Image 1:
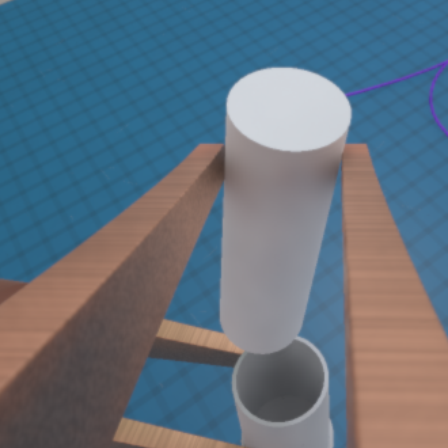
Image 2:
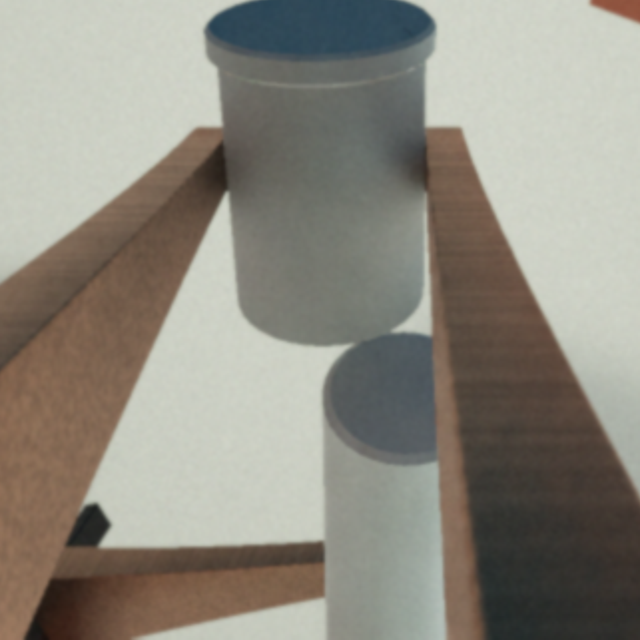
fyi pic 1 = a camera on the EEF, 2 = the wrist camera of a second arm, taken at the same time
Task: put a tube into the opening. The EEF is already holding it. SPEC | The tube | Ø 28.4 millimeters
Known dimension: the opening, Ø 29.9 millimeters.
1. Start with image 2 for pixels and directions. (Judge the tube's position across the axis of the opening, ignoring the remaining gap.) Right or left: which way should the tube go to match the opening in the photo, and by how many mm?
Left, 12 mm
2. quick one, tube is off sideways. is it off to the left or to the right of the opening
to the right
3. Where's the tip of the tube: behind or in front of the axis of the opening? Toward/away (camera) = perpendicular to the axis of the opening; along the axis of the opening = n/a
in front
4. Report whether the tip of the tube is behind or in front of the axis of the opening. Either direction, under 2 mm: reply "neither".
in front
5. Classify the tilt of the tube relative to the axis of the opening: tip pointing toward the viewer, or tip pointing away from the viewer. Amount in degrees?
10° toward
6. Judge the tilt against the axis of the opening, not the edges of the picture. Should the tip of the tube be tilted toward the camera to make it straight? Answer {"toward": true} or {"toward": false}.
{"toward": false}
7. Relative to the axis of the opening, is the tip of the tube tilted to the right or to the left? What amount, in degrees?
2° right
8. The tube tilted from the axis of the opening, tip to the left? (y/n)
no
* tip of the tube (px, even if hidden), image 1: [261, 315]
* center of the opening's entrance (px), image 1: [280, 377]
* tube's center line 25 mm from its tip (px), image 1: [267, 275]
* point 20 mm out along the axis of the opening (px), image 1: [276, 345]
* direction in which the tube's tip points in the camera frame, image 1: [-0.13, 0.71, 0.69]
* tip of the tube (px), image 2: [404, 389]
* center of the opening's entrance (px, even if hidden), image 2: [331, 287]
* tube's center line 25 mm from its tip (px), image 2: [399, 479]
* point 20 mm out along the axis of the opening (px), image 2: [334, 379]
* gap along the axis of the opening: 14 mm
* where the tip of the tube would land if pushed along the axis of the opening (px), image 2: [404, 320]
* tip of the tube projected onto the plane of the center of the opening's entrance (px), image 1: [264, 337]
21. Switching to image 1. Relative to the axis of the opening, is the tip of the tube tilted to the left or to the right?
left
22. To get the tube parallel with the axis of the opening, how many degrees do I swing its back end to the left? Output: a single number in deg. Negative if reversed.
8
